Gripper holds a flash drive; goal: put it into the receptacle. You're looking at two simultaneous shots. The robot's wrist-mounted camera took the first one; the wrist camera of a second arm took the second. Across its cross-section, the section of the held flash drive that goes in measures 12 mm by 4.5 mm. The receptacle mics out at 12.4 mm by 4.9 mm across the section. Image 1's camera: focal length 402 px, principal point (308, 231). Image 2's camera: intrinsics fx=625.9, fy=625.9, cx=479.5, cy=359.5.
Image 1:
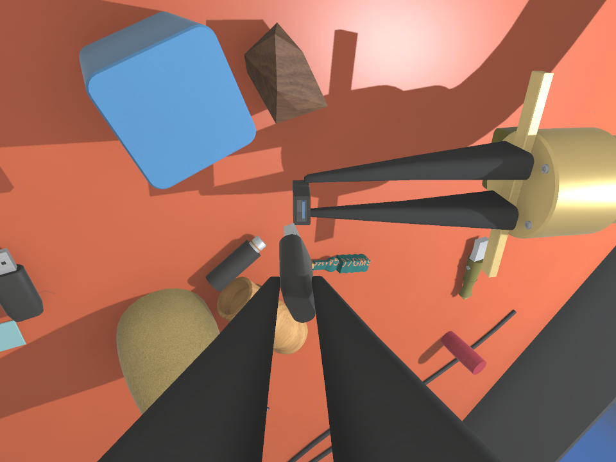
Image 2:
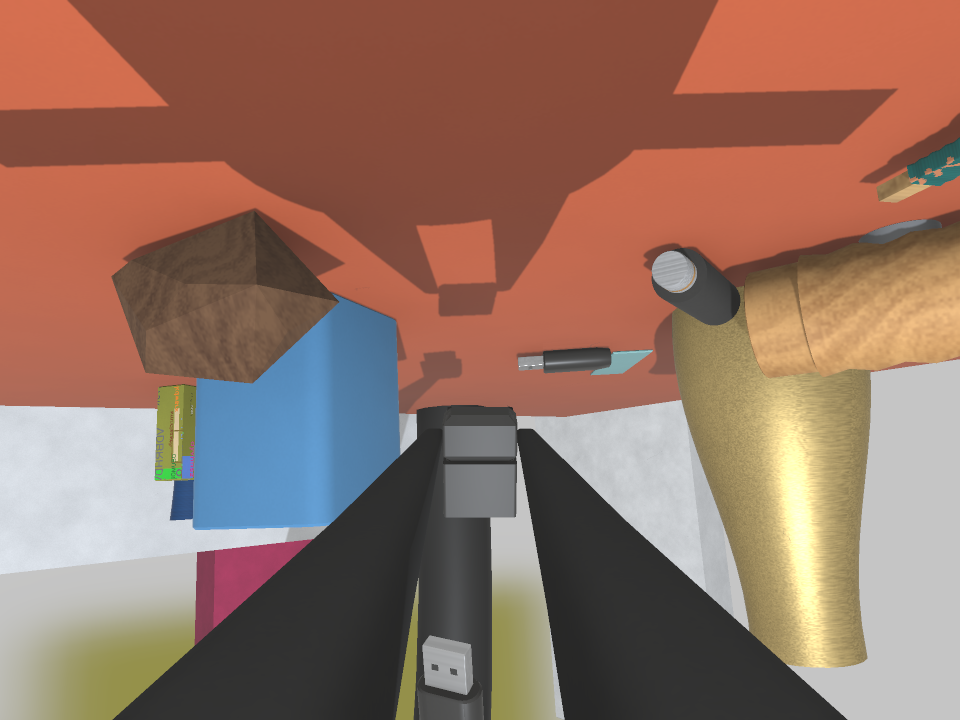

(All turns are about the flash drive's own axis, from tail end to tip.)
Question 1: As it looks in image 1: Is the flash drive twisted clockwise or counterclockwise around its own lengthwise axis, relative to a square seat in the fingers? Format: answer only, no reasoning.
counterclockwise
